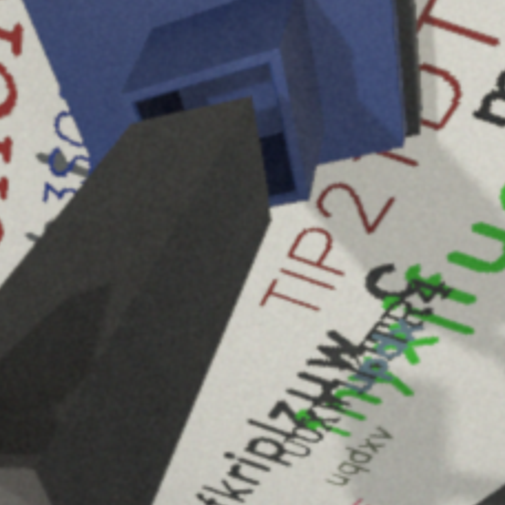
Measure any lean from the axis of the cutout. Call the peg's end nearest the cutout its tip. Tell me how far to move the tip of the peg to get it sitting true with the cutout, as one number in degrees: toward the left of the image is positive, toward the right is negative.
6°

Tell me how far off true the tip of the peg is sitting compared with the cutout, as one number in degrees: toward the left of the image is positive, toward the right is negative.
-6°

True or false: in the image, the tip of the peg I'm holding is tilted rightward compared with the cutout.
True

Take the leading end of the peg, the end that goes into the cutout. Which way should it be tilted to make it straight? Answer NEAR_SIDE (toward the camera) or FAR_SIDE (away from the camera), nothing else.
NEAR_SIDE

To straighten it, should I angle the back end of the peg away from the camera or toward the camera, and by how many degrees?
Away from the camera, 8 degrees

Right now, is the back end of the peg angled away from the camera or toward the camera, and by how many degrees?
Toward the camera, 8 degrees

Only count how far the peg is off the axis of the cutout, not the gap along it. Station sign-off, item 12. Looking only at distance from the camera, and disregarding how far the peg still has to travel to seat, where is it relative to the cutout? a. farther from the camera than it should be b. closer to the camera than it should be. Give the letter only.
b

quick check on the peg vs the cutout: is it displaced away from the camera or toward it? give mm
toward the camera, 2.1 mm

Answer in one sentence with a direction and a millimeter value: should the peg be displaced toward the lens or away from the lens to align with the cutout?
It should be displaced 2.1 mm away from the lens.

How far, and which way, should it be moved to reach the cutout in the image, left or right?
1.4 mm right

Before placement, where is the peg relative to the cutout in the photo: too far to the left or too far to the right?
It's too far to the left.
